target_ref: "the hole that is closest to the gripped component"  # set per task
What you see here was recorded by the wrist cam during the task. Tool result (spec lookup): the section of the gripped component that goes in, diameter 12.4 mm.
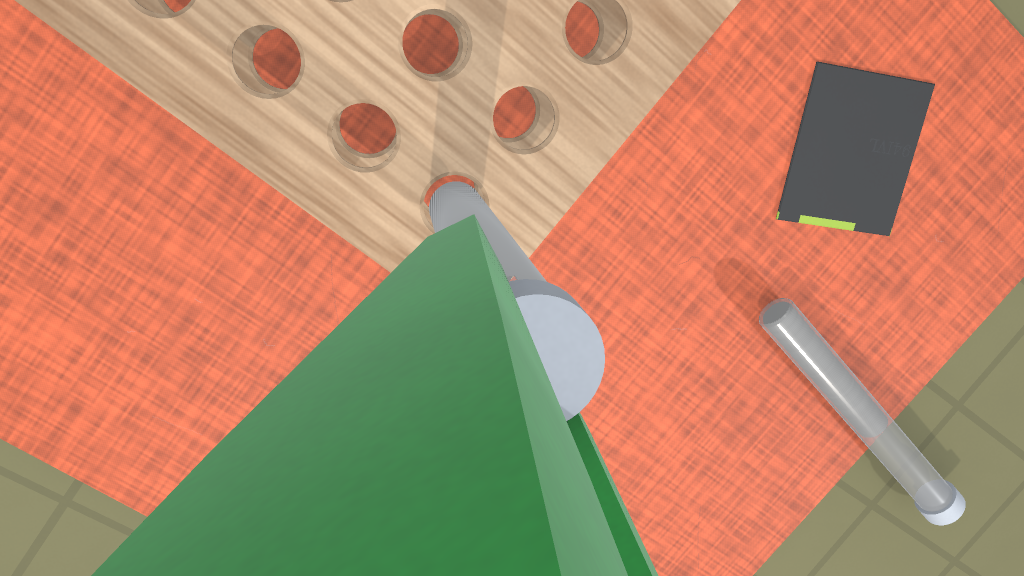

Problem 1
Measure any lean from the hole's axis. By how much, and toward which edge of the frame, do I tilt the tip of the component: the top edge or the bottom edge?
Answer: 2° toward the top edge

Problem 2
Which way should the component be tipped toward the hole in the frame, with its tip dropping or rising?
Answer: rising

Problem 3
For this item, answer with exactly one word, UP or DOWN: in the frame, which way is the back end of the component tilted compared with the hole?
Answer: UP
